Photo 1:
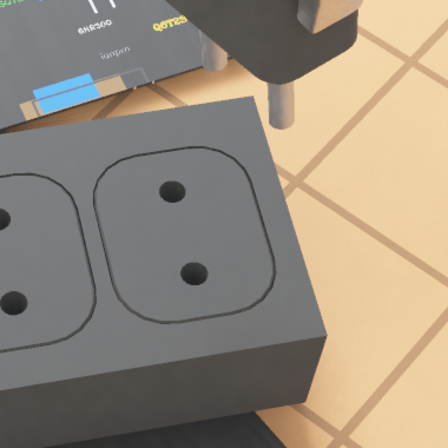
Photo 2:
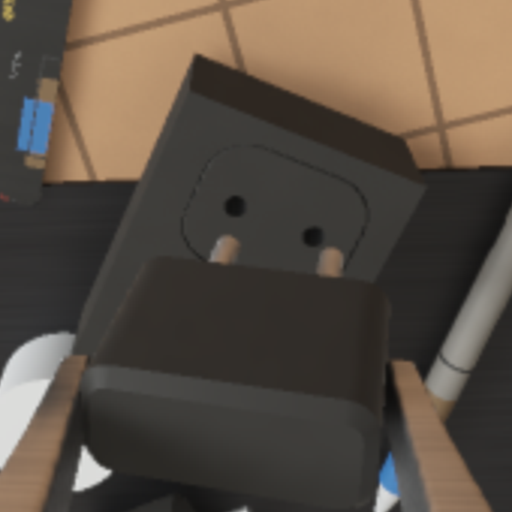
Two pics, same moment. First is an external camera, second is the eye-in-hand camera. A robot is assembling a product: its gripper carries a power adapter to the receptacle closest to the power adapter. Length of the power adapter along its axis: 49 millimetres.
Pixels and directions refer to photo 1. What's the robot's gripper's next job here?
Tilt the power adapter's tail end 9.5° right and 7.0° towards the camera, pivoting on its leading end. Twist it 22.7° clockwise, as seen from its tail end. Shift the power adapter 0.008 m left and 0.008 m towards the camera. Then push it straight in.

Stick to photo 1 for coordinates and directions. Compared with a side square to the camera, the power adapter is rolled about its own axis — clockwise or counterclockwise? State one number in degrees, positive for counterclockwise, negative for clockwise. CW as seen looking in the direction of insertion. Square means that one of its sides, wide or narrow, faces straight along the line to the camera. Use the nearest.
34.6
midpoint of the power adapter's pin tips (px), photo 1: (247, 93)
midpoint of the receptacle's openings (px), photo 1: (183, 232)
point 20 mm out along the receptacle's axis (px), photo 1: (190, 168)
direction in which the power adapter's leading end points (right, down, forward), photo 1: [0.15, 0.56, 0.82]
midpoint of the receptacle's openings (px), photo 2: (275, 221)
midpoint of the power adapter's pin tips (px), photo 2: (279, 250)
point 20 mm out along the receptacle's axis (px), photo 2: (279, 269)
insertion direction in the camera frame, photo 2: [0.00, -0.34, 0.94]
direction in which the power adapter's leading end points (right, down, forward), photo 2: [0.20, -0.37, 0.91]
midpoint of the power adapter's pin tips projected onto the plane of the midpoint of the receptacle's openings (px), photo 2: (273, 175)
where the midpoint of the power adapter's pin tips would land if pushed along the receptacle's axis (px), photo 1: (229, 202)
